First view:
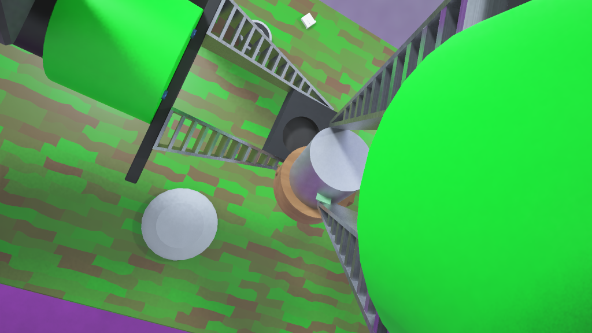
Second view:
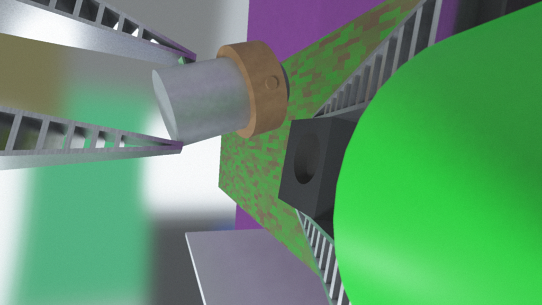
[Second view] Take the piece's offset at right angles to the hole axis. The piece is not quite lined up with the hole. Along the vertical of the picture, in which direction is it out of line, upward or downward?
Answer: Upward
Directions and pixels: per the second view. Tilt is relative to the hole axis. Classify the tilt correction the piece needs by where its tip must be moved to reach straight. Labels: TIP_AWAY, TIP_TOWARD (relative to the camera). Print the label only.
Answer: TIP_TOWARD
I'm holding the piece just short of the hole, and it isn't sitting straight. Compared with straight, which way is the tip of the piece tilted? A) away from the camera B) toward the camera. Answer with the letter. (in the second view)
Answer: A
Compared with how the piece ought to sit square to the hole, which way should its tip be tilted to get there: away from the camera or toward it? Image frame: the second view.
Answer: Toward it
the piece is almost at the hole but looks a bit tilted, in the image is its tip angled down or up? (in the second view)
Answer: its tip is angled up.
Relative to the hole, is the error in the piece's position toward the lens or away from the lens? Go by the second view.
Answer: Away from the lens
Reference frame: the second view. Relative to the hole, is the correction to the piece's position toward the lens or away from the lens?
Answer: Toward the lens
